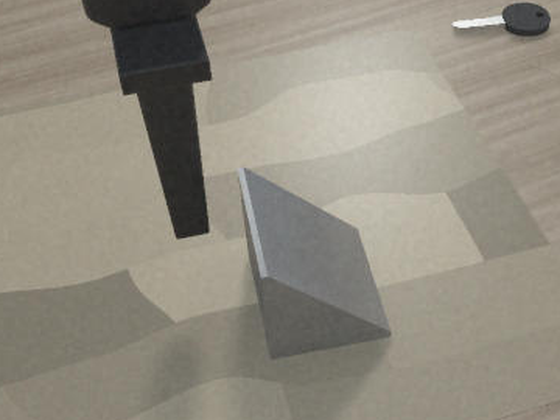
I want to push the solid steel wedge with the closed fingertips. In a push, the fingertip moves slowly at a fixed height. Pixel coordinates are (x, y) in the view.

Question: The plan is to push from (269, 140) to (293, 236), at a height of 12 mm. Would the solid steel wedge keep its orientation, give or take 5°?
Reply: Yes.

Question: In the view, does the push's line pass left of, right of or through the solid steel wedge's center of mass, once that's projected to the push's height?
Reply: Through it

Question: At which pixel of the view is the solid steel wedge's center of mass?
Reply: (298, 268)

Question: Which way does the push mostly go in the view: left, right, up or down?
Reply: down
